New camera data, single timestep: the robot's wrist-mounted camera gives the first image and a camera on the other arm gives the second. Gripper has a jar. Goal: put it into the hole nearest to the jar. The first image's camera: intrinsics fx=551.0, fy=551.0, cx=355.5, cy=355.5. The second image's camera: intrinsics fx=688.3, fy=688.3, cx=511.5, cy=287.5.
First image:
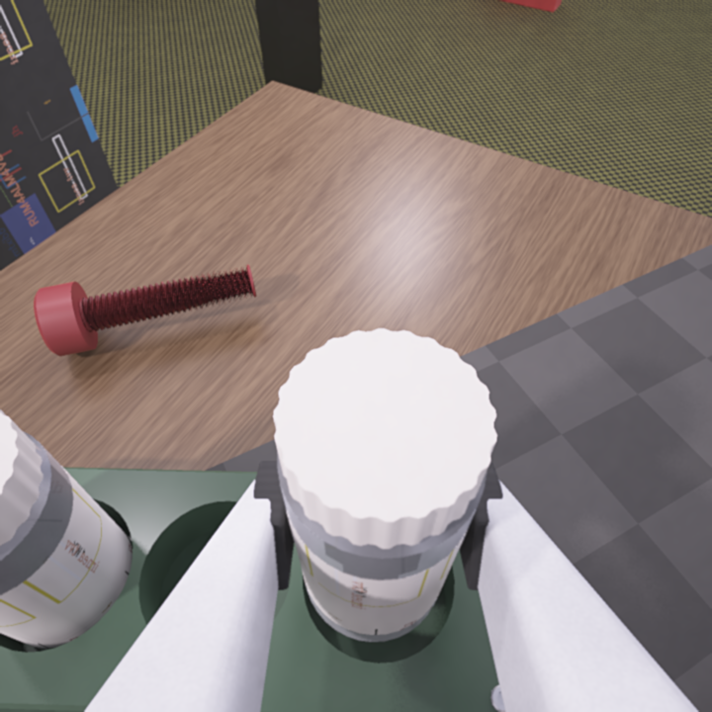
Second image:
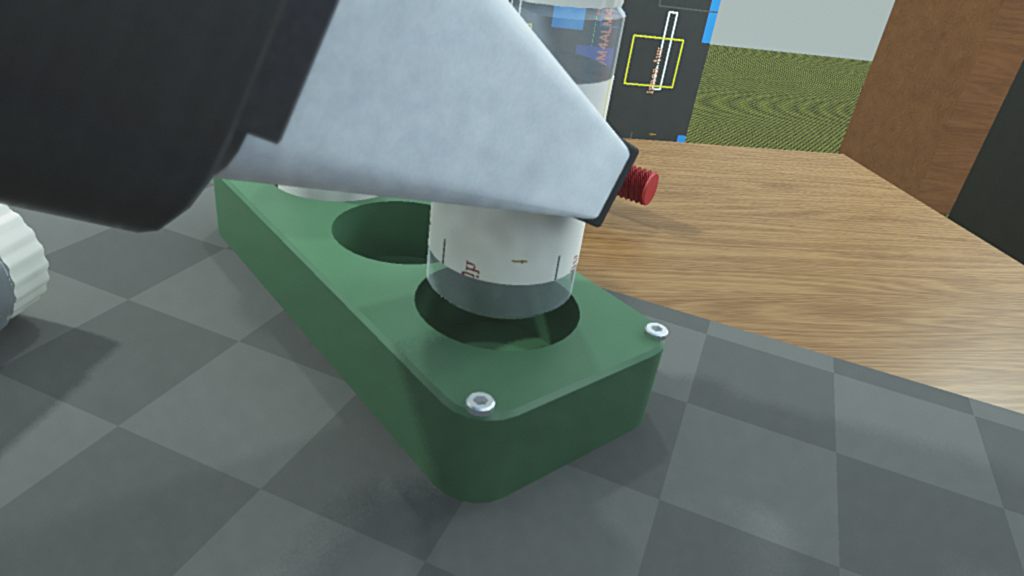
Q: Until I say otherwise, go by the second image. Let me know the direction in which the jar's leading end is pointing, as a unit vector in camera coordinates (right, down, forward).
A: [-0.12, 0.86, 0.50]
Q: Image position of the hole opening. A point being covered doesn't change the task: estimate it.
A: (497, 302)
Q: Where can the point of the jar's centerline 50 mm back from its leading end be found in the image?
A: (523, 99)
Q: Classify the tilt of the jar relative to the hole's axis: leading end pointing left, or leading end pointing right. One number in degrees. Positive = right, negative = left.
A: 0
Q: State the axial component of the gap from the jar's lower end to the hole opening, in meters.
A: 0.005 m
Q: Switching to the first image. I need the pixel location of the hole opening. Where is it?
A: (378, 577)
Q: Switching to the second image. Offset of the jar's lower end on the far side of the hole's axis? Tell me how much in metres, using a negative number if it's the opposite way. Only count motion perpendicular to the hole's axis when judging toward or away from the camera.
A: 0.002
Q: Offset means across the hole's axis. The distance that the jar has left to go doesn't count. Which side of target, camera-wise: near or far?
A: Far.
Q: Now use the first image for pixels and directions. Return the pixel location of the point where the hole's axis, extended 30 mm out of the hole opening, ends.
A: (382, 542)
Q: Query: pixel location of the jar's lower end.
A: (372, 568)
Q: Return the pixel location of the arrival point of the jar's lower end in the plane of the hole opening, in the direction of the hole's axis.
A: (372, 573)
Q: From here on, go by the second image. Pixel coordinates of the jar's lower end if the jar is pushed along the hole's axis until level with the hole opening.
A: (497, 298)
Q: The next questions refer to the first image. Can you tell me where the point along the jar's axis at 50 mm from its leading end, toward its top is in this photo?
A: (378, 498)
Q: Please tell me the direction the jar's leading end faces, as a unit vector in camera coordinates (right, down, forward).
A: [0.00, 0.61, 0.79]
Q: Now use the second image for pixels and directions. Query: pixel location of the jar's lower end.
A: (499, 283)
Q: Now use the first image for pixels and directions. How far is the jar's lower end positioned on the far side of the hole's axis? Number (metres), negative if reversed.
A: 0.001
